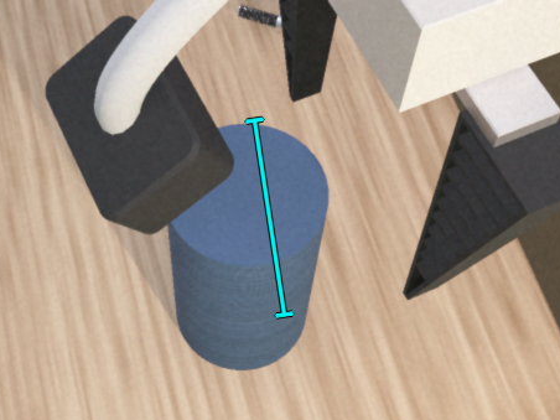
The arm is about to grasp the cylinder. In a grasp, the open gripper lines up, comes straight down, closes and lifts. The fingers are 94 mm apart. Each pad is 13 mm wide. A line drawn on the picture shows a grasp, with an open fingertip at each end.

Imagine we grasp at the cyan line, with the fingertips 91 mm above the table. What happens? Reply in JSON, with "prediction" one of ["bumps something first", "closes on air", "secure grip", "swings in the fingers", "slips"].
{"prediction": "secure grip"}
